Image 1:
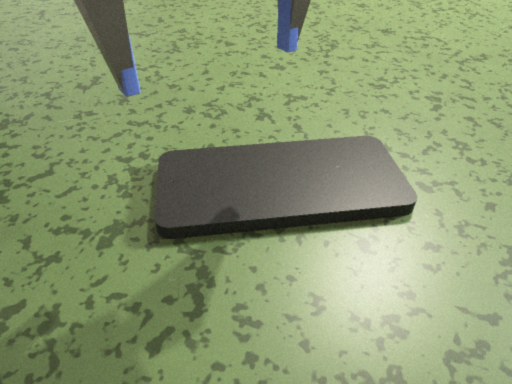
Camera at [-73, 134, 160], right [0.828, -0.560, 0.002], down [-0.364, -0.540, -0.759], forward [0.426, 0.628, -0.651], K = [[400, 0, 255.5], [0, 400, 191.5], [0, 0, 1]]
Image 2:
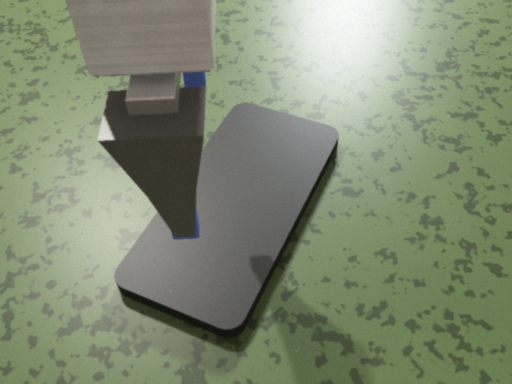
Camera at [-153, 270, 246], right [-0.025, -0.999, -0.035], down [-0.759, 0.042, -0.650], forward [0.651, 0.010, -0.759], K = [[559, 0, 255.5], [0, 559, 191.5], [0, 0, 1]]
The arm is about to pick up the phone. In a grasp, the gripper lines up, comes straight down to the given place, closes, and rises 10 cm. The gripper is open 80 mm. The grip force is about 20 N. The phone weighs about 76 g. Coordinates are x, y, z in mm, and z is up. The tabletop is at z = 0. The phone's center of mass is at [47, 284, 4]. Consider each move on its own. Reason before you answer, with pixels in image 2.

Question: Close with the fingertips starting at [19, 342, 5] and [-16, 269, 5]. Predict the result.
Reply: Open fingertips: [128, 246] and [267, 299]
Their height above the table: 5 mm
Way in: clear.
The fingers overlap it by 4 mm from their tips.
Width at the pads: 70 mm
Once gripped, the pads press on it head-on.
Weight: about 76 g
Center of mass: [237, 202], 50 mm horizontally from the middle of where it's gripped
The pads can hold that.
Answer: It's held firmly, and lifts cleanly.

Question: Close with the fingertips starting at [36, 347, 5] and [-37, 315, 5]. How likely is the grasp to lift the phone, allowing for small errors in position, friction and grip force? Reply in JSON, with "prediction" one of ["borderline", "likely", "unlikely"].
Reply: Open fingertips: [121, 221] and [170, 344]
Their height above the table: 5 mm
Way in: clear.
The fingers overlap it by 4 mm from their tips.
They meet a corner or a slope.
That's too steep for friction to hold.
Answer: {"prediction": "unlikely"}

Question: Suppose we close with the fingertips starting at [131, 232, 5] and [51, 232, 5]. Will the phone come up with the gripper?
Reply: Open fingertips: [316, 99] and [330, 192]
Their height above the table: 5 mm
Way in: clear.
The fingers overlap it by 4 mm from their tips.
They meet a corner or a slope.
That's too steep for friction to hold.
Answer: No.

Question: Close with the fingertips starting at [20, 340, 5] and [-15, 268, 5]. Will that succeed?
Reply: Open fingertips: [131, 246] and [270, 298]
Their height above the table: 5 mm
Way in: clear.
The fingers overlap it by 4 mm from their tips.
Width at the pads: 71 mm
Once gripped, the pads press on it head-on.
Weight: about 76 g
Center of mass: [237, 202], 49 mm horizontally from the middle of where it's gripped
The pads can hold that.
Answer: Yes.

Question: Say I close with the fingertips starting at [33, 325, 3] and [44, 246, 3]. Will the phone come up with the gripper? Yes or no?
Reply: Open fingertips: [162, 227] and [305, 205]
Their height above the table: 3 mm
Way in: a finger hits the phone at [159, 226].
Answer: No
